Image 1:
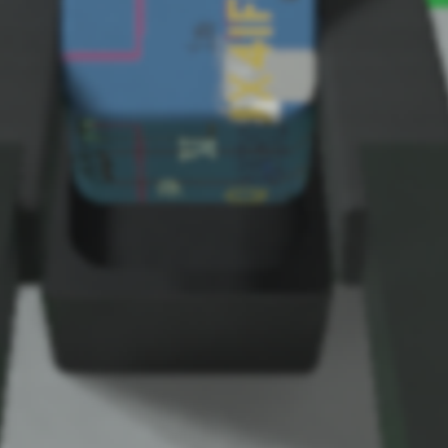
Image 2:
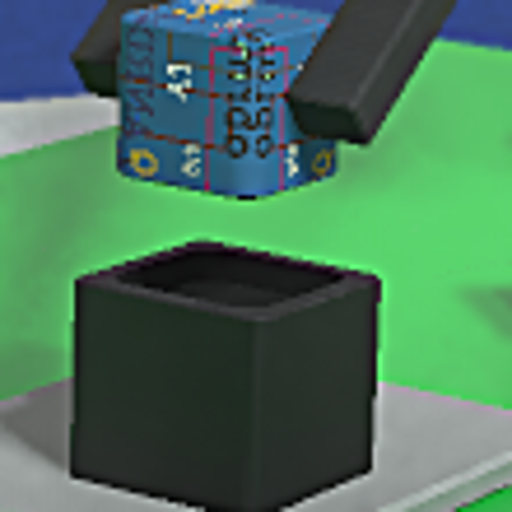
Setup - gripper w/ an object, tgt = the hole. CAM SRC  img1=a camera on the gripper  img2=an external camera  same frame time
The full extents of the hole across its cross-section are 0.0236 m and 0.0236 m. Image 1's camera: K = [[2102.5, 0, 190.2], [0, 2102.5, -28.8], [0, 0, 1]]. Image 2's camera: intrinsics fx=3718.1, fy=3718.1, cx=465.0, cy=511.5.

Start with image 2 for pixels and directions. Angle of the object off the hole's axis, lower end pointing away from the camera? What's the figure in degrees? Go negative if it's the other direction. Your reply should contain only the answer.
0

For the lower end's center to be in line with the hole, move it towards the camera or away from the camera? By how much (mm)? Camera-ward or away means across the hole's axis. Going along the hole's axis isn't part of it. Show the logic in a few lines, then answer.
Image 2: lower end at (227, 174), hole at (229, 277)
Image 1: lower end at (190, 96), hole at (186, 158)
Let g be the gap along the axis, d the offset away from image 2's camera, and s the offset to the right in image 2
s ≈ -0.8 mm
In image 2 it looks 13.1 mm out along the axis: 0.97 g + 0.25 d = 13.1
In image 1 it looks 5.9 mm out along the axis: 0.38 g - 0.77 d - 0.51 s = 5.9
Solving: g = 13.6 mm, d = -0.4 mm
Answer: away, 0.4 mm

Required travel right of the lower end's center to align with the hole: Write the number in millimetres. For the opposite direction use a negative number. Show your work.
Lower end at (227, 174), hole at (229, 277)
Gap along the axis ≈ 13.7 mm
Pushed straight in, it lands at (223, 278)
Its miss has a component of 5.9 px left
Scale that way ≈ 7.8 px/mm
Offset = 5.9 / 7.8 = 0.8 mm
Answer: 0.8

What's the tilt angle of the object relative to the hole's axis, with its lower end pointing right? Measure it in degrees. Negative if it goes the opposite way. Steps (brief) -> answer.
Lower end at (227, 174)
20 mm back along its center line: (233, 18)
If it were straight, that would be at (232, 18)
The difference has a component of 0.2 px right
At about 7.98 px/mm, that's 0.2 / 7.98 = 0.0 mm
Its back end leans asin(0.0 / 20) = 0° that way
Answer: 0
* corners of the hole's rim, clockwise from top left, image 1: (72, 52), (300, 52), (305, 269), (66, 269)
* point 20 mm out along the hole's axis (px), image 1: (186, 76)
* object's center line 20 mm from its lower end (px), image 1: (190, 3)
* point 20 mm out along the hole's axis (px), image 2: (235, 124)
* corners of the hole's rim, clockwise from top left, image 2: (100, 278), (206, 245), (356, 276), (254, 311)
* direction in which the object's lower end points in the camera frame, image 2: [-0.06, 0.95, 0.31]
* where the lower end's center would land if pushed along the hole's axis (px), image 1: (190, 151)

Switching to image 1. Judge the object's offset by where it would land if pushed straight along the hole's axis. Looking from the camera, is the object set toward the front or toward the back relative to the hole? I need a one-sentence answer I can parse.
It is set toward the back.
